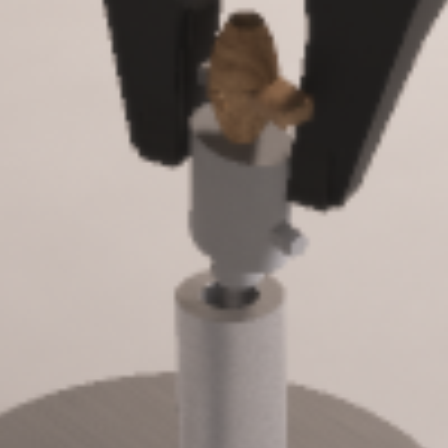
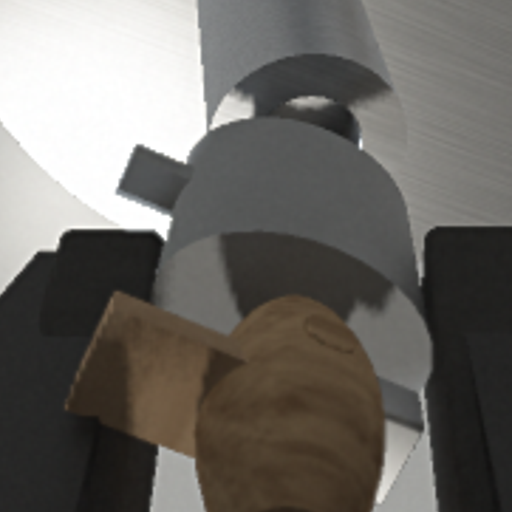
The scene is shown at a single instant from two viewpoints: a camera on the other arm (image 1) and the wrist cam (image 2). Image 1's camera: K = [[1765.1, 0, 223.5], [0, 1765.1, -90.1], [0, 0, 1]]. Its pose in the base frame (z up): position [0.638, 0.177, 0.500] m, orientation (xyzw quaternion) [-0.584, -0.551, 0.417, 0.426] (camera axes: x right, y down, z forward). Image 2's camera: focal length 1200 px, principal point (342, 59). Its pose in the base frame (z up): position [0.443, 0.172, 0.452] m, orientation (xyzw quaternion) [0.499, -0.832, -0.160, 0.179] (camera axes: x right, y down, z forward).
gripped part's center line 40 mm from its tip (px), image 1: (244, 54)
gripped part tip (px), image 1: (237, 272)
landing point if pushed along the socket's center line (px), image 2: (292, 143)
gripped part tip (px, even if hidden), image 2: (297, 168)
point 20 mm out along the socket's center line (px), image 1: (227, 177)
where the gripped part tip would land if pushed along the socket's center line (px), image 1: (238, 296)
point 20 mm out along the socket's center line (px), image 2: (340, 285)

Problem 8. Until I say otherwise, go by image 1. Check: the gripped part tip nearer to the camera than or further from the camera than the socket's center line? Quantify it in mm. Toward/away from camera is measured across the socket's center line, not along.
nearer, 0.7 mm

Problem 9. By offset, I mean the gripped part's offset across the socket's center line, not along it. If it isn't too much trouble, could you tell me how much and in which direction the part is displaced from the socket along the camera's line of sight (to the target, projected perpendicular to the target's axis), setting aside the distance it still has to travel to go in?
0.7 mm toward the camera
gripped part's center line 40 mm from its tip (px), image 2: (289, 471)
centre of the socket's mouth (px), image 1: (230, 294)
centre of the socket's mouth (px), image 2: (308, 143)
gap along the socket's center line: 4.1 mm

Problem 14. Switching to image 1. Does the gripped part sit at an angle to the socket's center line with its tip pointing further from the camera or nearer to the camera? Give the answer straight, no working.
further

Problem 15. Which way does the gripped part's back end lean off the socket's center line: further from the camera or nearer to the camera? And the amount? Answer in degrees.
nearer, 11°
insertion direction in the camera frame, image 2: [-0.14, -0.45, 0.88]

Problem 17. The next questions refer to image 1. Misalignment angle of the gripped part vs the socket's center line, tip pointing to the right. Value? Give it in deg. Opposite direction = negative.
-2

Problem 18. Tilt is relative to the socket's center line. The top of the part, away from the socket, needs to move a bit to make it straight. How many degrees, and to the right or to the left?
2° to the left

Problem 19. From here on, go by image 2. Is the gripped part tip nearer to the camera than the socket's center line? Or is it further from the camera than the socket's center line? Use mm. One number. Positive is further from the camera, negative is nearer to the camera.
-0.4
